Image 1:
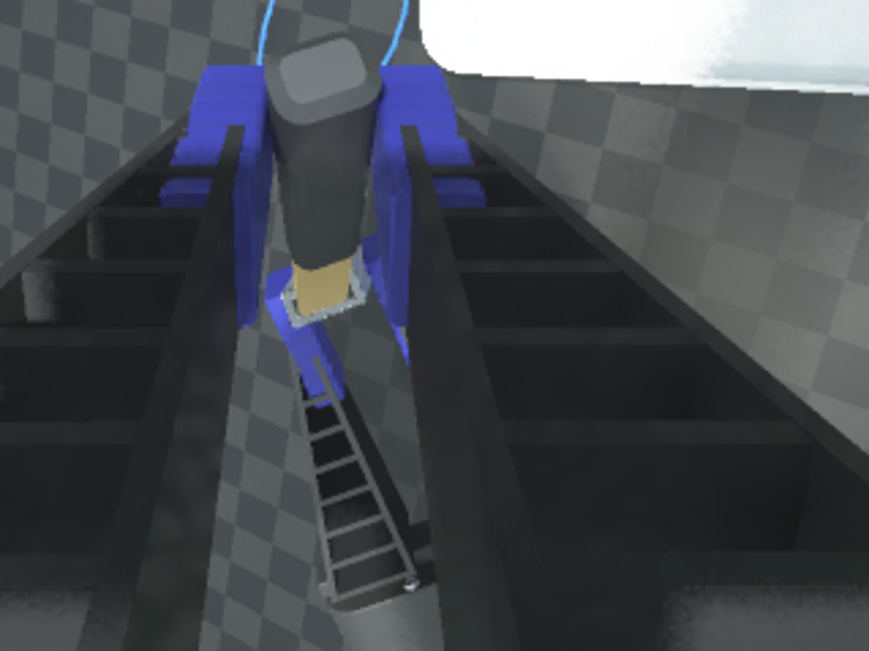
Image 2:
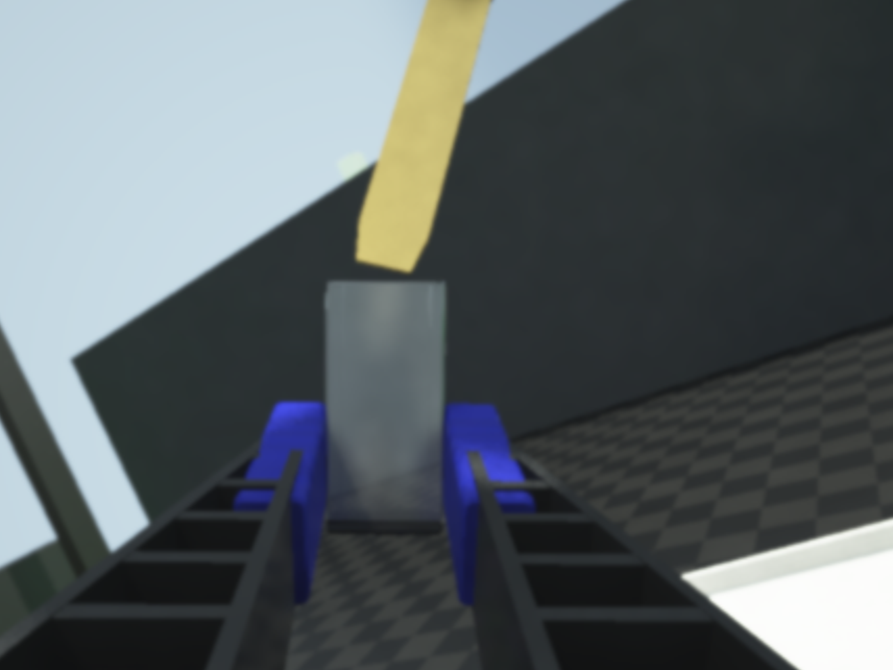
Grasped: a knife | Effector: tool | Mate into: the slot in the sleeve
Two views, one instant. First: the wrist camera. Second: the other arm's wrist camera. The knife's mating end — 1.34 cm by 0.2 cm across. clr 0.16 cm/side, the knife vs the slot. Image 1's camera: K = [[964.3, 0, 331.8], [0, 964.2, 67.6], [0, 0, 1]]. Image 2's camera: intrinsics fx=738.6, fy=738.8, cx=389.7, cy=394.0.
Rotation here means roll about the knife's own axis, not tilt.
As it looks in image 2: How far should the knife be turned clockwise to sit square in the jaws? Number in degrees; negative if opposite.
-19
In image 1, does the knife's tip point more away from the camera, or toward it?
away
